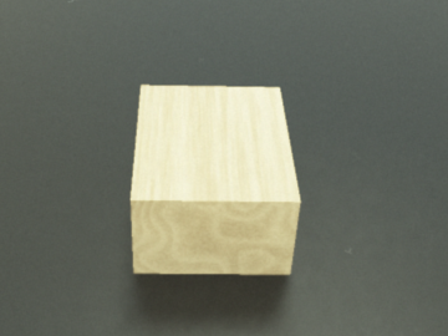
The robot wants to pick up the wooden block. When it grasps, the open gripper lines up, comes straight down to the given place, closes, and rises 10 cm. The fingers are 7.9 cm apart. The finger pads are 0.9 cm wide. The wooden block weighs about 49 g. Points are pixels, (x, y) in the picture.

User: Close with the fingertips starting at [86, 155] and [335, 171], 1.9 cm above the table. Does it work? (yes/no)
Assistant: yes
